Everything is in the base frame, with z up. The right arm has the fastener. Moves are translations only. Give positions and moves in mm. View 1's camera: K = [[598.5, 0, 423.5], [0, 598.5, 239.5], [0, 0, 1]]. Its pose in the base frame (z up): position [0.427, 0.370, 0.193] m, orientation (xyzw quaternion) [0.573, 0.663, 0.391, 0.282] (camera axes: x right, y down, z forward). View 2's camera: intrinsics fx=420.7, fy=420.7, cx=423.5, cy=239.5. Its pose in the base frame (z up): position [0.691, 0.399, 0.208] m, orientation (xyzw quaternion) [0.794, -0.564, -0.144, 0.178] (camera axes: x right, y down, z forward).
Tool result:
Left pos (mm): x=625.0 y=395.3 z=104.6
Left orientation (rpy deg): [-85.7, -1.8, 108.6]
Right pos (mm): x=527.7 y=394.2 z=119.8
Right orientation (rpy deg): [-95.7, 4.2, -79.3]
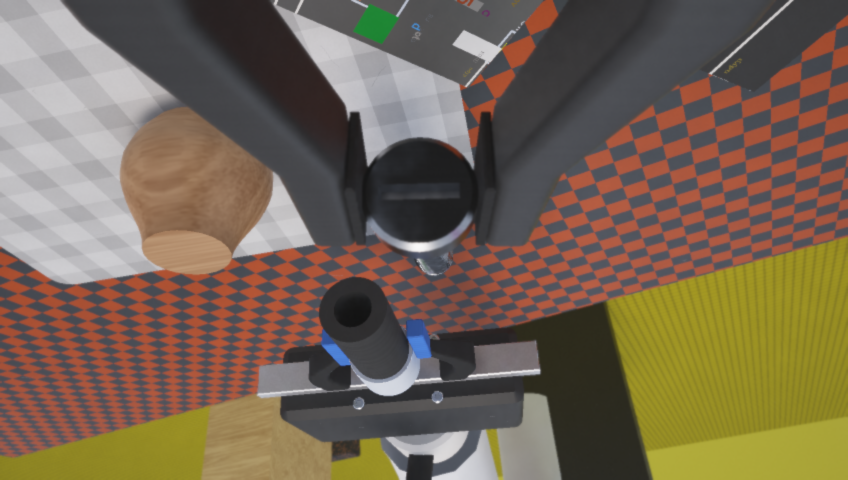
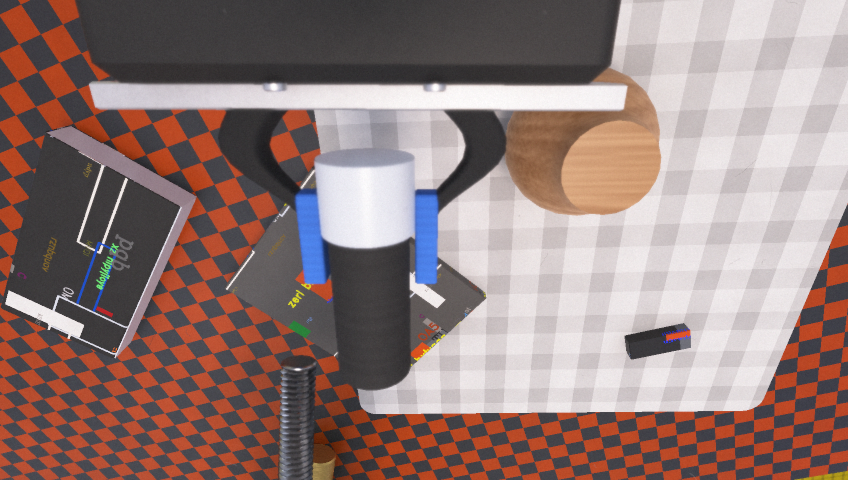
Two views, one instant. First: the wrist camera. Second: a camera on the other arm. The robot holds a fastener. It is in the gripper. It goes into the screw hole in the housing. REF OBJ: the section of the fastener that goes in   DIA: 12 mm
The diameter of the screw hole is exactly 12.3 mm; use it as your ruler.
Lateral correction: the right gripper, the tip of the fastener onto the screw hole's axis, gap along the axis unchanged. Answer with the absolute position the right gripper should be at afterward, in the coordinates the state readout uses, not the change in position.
x=537.4 y=368.1 z=130.3
